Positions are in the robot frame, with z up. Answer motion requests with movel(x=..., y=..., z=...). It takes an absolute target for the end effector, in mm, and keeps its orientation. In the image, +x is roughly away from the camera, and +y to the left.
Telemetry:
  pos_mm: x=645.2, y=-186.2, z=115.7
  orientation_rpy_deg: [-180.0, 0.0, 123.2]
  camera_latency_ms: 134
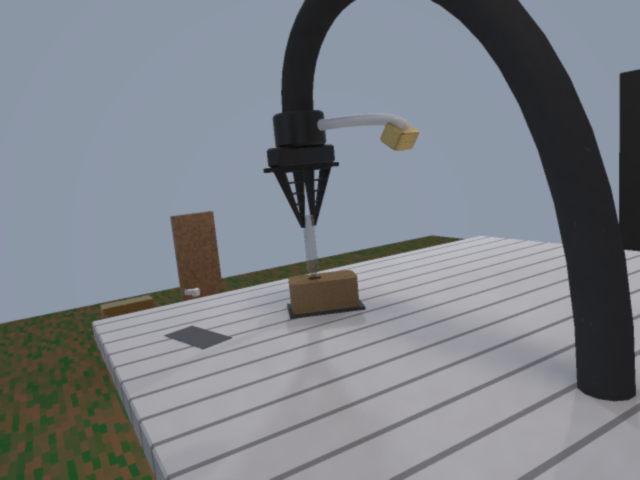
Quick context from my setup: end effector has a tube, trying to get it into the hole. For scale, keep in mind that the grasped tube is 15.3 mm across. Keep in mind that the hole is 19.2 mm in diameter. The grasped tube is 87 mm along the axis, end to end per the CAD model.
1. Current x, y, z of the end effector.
x=645.2, y=-186.2, z=115.7
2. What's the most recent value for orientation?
[-180.0, 0.0, 123.2]
